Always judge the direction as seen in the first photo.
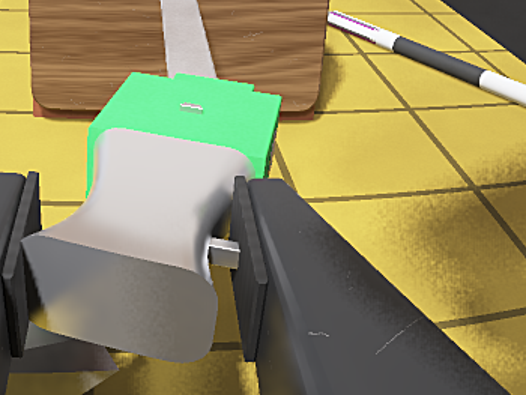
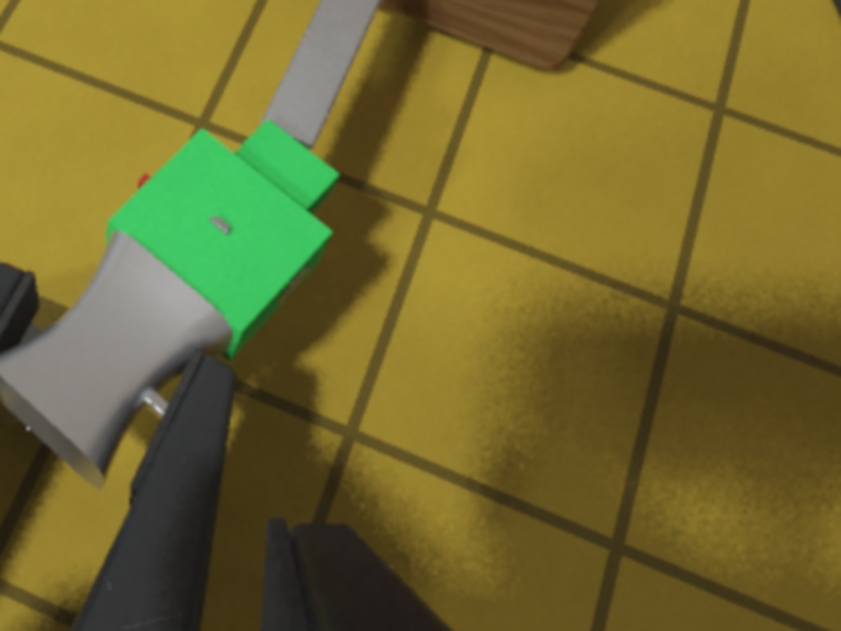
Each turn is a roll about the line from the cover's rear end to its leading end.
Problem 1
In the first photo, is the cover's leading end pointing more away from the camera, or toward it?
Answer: away

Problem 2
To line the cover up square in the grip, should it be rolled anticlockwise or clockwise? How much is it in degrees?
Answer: anticlockwise, 2°
